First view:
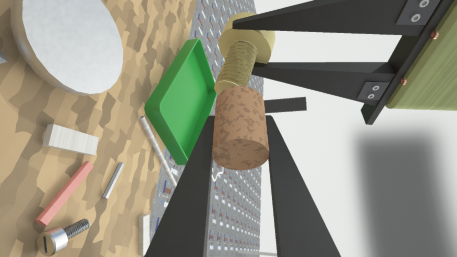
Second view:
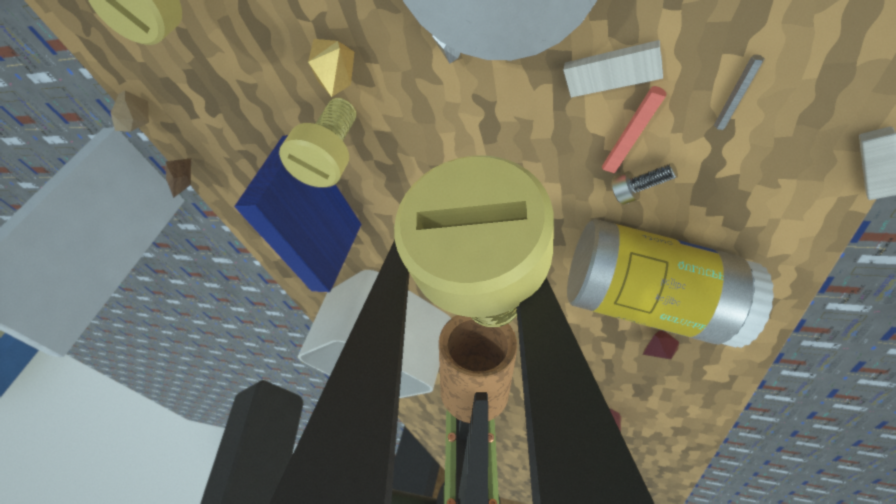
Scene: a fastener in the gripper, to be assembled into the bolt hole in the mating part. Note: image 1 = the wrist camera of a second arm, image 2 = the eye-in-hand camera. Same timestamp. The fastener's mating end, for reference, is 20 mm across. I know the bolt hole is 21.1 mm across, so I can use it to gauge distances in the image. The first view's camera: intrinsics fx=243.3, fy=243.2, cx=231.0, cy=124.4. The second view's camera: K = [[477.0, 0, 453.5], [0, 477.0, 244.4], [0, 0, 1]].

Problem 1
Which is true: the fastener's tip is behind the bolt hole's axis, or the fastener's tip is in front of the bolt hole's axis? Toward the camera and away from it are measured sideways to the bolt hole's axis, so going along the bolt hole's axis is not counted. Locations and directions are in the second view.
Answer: behind
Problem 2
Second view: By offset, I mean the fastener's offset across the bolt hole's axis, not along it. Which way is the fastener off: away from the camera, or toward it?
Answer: away
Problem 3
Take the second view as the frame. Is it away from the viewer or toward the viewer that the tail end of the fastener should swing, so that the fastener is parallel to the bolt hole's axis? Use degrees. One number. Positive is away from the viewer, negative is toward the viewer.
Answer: 17
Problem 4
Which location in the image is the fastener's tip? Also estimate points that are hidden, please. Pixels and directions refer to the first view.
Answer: (228, 92)
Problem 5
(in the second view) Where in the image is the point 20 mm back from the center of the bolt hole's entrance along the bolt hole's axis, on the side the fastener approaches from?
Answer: (480, 307)
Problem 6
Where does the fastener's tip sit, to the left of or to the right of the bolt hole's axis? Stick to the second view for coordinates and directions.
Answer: right
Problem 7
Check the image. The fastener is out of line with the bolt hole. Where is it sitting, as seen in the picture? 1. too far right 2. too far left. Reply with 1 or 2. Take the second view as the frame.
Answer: 1
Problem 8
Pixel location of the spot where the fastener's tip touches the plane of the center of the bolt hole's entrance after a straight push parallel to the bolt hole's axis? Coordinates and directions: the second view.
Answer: (490, 325)
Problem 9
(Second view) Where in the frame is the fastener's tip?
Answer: (493, 300)
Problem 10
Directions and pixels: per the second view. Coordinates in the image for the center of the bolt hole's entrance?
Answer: (477, 341)
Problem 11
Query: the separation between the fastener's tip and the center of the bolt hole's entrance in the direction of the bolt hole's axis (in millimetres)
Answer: 14.8 mm
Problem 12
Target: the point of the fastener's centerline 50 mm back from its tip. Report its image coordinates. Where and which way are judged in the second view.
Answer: (473, 226)
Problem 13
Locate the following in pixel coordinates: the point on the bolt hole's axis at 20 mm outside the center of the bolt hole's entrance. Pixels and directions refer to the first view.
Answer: (239, 80)
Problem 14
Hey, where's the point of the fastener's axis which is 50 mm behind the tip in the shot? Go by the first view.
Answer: (248, 39)
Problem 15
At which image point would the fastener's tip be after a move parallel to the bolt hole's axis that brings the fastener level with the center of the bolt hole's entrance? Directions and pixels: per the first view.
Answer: (228, 109)
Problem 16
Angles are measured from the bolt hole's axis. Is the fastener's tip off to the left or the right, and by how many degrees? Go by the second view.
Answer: The right, 8°
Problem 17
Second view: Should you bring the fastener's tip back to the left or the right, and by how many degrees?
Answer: The left, 8°
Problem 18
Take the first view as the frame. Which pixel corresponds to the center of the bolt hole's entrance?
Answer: (239, 103)
